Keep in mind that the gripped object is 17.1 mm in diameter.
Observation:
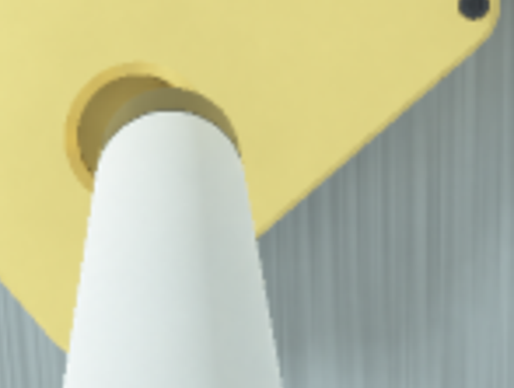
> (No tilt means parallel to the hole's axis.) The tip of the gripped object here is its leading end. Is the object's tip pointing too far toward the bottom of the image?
No

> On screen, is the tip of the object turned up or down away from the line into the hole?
up

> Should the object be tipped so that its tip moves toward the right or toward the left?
Its tip should move toward the left.

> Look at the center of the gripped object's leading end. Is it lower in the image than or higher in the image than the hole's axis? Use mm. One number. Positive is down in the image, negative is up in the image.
0.5
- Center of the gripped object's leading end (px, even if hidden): [169, 153]
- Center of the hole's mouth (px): [138, 136]
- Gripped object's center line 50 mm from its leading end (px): [171, 280]
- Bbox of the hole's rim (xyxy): [77, 74, 200, 198]
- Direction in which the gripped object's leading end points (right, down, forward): [0.05, -0.22, 0.97]

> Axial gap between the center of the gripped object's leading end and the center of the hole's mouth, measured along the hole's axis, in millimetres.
Hard to tell when looking along the axis: probably 31 to 57 mm. A look from the side would help.
